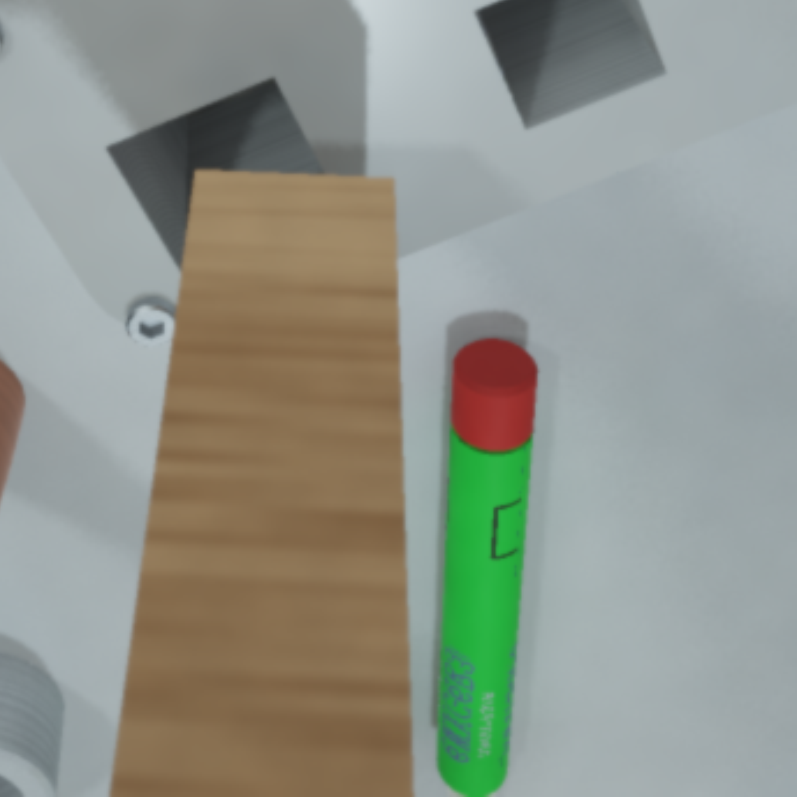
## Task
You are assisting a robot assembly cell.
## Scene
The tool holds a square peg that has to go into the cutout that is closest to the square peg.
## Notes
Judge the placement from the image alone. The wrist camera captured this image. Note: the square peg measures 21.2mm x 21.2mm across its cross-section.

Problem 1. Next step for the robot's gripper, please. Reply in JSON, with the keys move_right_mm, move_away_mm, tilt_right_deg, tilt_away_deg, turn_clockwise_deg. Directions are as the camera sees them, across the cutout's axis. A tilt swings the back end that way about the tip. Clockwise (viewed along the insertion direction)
{"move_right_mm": -7.0, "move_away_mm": 1.6, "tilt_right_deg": 6, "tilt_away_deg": -9, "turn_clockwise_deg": -25}

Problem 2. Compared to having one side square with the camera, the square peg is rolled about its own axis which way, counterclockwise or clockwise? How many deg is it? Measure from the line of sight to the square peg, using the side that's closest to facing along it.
Counterclockwise, 1°

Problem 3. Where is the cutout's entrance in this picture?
(228, 182)

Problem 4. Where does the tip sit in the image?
(293, 244)

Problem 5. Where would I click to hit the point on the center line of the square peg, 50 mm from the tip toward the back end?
(269, 699)

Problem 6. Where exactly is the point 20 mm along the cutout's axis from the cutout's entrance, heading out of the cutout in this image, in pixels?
(231, 288)

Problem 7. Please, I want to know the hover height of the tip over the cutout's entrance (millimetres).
15.1 mm

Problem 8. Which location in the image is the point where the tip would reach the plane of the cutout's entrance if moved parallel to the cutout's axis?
(285, 167)

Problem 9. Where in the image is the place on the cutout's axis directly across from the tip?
(230, 260)

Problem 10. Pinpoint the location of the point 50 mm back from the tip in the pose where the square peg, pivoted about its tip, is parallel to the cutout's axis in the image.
(333, 636)

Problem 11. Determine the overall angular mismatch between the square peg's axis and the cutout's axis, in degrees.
11°
